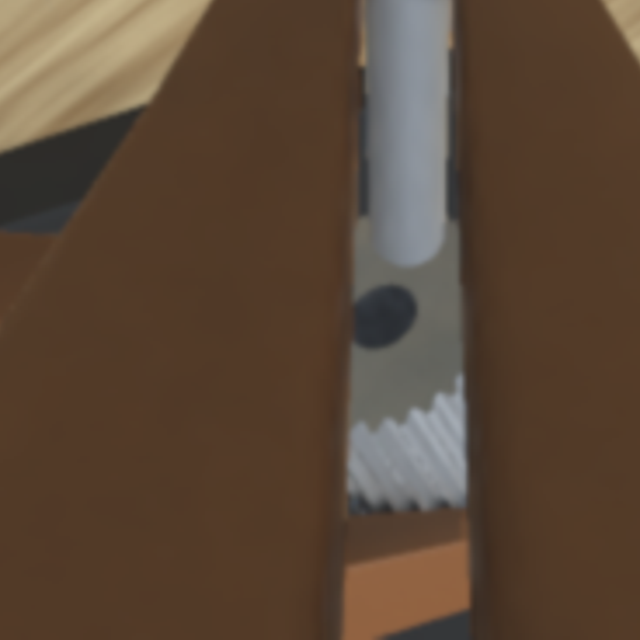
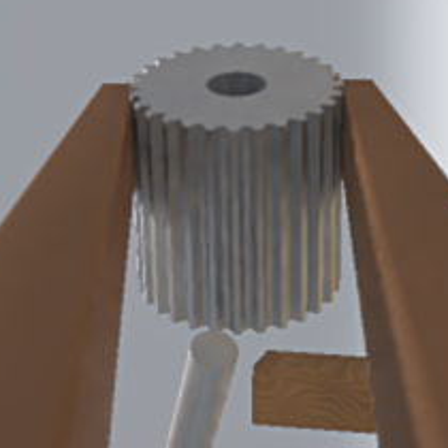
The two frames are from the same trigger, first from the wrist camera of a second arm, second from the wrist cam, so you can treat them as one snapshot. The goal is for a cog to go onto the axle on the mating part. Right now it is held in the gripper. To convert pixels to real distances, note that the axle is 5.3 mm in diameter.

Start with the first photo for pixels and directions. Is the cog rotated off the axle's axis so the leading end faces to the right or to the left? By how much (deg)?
20° left
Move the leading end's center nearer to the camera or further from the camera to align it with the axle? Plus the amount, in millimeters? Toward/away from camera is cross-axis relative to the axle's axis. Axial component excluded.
0.4 mm nearer
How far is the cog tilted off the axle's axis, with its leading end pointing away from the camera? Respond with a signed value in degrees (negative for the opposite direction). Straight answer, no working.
12
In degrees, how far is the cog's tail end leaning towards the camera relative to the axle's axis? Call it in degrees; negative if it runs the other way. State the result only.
12
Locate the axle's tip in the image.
[406, 231]
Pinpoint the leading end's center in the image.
[381, 316]
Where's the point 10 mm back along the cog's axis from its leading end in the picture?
[426, 386]
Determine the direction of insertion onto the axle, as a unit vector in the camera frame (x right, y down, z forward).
[0.00, -0.59, -0.80]
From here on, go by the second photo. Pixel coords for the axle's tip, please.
[214, 350]
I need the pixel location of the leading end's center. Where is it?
[239, 278]
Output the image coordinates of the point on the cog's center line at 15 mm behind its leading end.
[237, 144]
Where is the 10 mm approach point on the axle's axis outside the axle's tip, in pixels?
[228, 295]
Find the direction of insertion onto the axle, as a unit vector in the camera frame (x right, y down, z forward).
[-0.18, 0.71, 0.68]
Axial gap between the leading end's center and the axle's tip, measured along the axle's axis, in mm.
15.6 mm
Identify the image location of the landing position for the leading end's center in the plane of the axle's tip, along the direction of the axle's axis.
[216, 365]
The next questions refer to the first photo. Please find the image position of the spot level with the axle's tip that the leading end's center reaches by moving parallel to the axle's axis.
[380, 226]
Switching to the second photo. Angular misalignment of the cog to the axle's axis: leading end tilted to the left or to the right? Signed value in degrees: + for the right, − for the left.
14
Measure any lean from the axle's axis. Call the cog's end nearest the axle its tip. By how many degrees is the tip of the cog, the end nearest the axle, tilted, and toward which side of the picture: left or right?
14° to the right
